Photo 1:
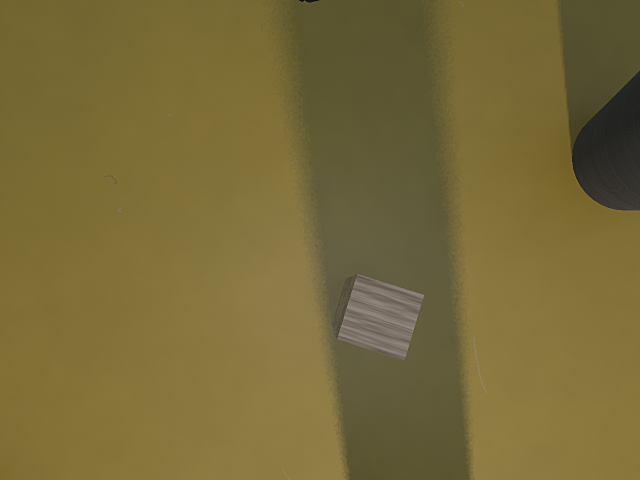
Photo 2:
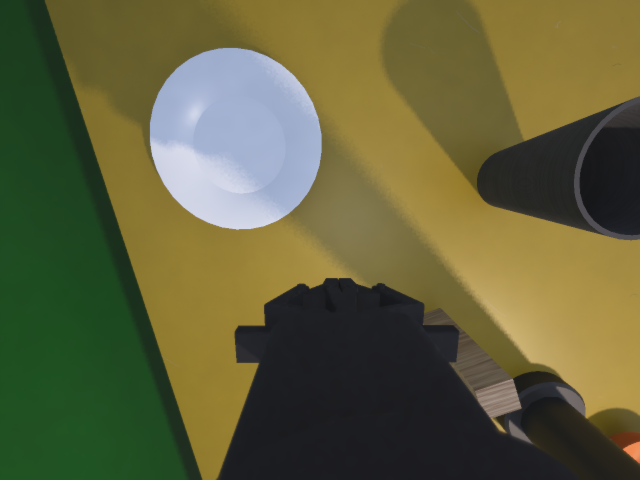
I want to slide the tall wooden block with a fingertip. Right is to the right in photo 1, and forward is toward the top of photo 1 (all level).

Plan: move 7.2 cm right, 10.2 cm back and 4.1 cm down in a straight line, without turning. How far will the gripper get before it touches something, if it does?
All the way
